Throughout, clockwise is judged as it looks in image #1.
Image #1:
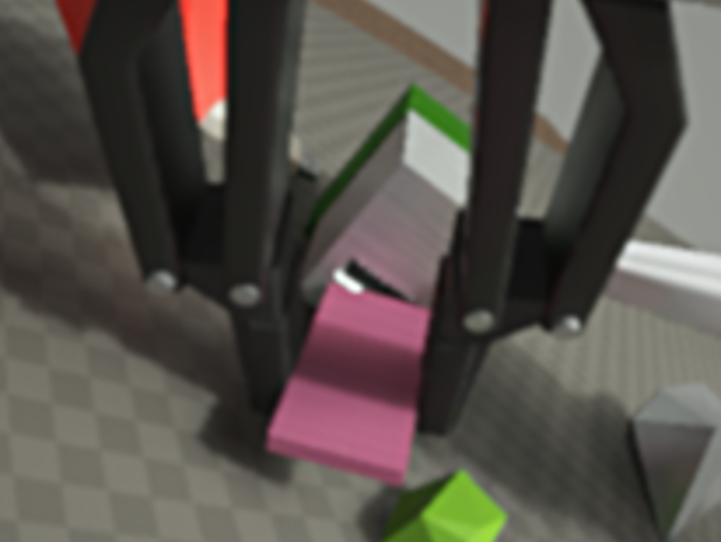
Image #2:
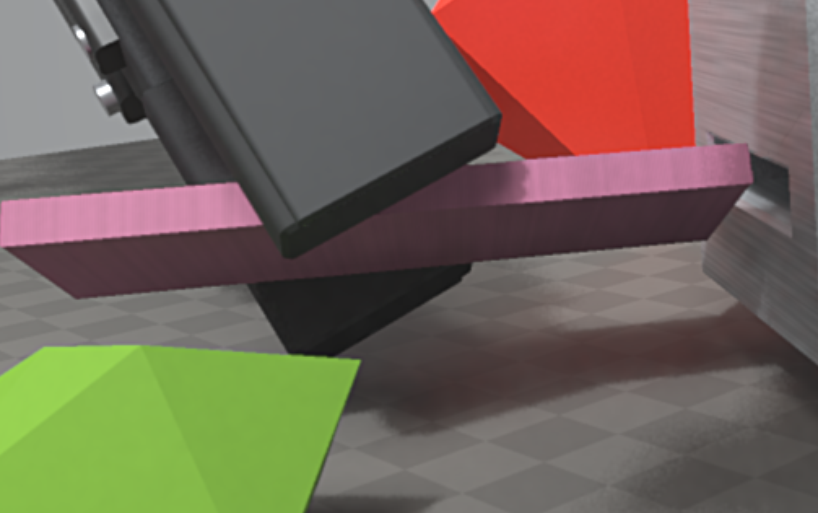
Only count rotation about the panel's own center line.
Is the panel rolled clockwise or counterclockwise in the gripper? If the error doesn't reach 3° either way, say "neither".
clockwise
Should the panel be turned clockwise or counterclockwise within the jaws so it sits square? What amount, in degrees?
8° counterclockwise
